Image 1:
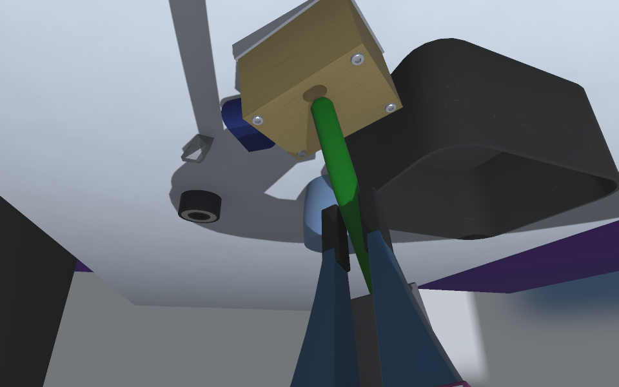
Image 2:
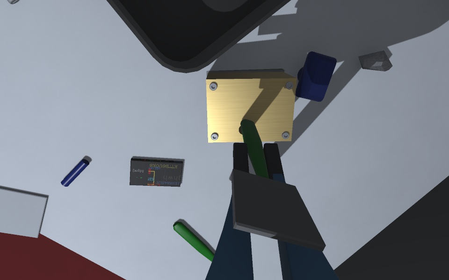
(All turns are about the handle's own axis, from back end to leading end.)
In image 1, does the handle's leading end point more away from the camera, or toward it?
away
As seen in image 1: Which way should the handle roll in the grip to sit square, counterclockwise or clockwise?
counterclockwise
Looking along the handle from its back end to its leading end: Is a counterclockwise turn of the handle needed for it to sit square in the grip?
yes
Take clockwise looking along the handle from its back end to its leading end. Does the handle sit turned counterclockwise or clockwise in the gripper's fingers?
clockwise
